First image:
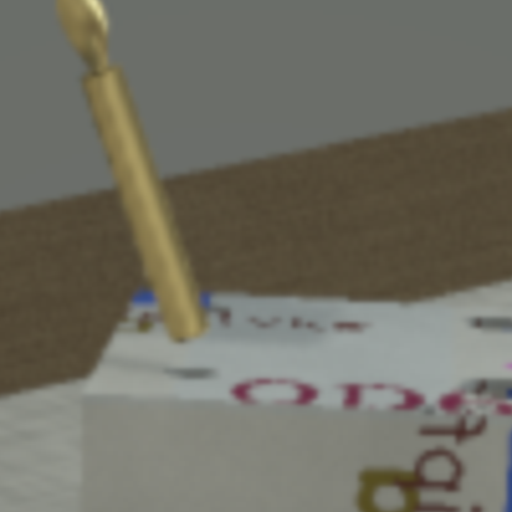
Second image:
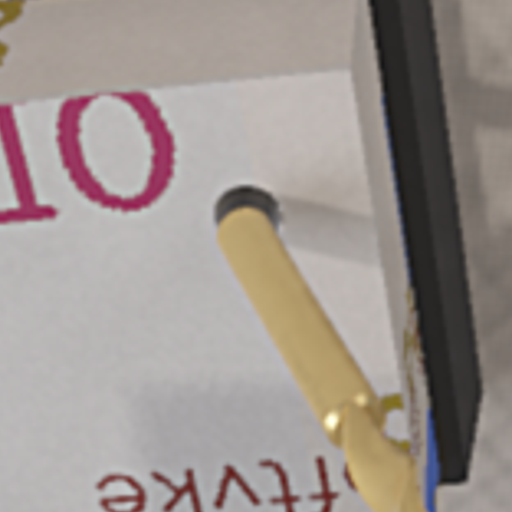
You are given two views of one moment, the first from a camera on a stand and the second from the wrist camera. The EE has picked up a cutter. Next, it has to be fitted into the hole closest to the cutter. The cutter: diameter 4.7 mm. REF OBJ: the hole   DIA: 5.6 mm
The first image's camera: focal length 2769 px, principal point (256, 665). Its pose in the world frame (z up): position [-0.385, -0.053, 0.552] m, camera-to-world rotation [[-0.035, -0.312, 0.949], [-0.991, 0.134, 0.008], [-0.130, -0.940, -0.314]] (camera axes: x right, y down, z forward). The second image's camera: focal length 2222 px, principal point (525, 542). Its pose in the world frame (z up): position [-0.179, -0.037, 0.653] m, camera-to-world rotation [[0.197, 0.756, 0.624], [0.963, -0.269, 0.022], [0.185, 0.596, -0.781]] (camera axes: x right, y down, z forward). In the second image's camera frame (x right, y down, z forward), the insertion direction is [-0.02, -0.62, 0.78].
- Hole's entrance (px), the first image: (190, 372)
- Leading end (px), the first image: (191, 336)
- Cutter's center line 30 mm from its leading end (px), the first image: (99, 67)
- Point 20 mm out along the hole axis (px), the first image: (196, 188)
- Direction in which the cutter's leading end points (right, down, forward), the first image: [0.32, 0.91, 0.26]
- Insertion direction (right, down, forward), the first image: [-0.04, 0.94, 0.33]
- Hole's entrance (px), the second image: (248, 216)
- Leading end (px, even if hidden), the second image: (242, 231)
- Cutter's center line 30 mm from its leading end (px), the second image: (359, 428)
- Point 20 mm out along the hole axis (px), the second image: (227, 349)
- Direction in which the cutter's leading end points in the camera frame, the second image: [-0.37, -0.57, 0.73]
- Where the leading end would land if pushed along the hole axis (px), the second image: (246, 206)
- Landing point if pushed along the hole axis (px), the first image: (190, 373)

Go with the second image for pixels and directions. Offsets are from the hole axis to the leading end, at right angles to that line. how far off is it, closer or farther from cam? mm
closer, 0.9 mm

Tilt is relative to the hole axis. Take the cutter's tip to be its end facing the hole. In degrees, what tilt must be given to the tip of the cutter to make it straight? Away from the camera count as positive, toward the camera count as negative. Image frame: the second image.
-5°

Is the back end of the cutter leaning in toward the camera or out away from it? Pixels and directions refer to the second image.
toward

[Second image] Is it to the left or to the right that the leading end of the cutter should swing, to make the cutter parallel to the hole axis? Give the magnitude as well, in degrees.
Right, 20 deg

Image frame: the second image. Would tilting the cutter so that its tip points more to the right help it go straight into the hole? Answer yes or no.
yes
